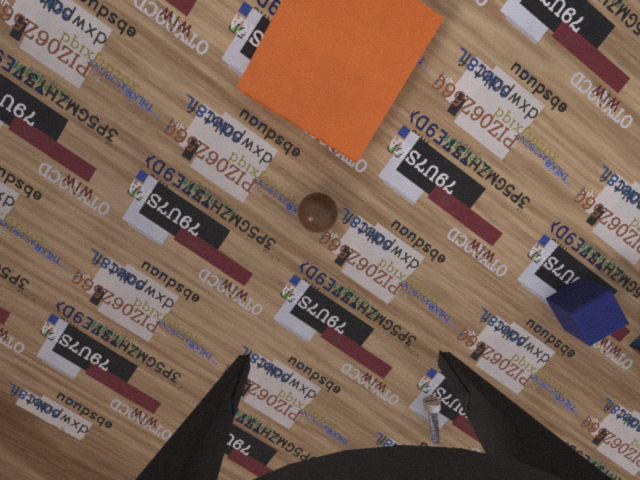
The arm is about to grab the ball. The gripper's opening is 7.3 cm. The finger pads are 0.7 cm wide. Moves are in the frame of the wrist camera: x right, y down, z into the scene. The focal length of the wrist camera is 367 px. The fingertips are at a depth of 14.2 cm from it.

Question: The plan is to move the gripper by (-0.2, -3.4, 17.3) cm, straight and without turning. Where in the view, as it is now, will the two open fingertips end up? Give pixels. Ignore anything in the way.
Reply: (286, 255) and (371, 254)

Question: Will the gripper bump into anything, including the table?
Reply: Yes.

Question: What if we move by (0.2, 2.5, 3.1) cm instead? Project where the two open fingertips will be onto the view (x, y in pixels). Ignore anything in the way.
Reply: (265, 391) and (420, 389)

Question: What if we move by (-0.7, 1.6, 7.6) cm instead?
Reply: (262, 345) and (384, 344)

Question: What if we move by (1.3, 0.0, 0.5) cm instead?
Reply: (284, 356) and (465, 353)

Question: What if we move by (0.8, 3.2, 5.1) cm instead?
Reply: (283, 390) and (421, 388)

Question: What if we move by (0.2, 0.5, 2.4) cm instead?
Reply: (264, 354) and (424, 352)

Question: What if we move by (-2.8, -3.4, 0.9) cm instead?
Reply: (186, 271) and (363, 269)

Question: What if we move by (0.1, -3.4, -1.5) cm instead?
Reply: (244, 277) and (455, 274)
